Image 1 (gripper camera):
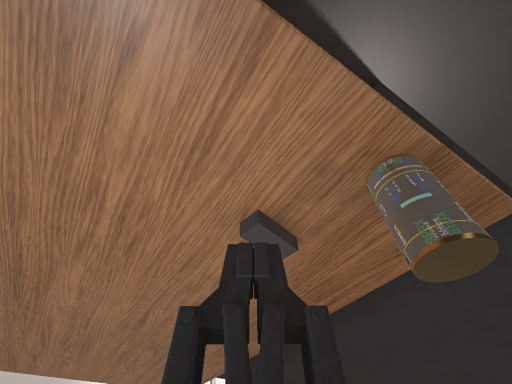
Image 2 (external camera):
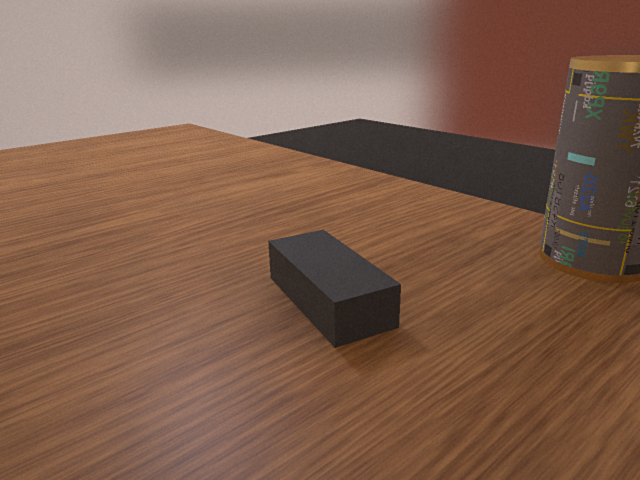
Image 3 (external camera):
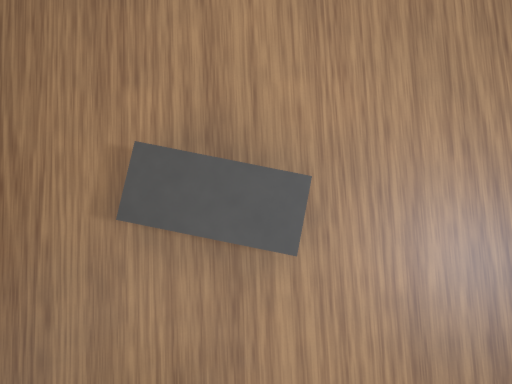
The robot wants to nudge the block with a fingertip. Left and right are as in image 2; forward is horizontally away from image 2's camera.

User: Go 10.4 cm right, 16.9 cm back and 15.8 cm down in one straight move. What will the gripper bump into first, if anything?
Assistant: The can
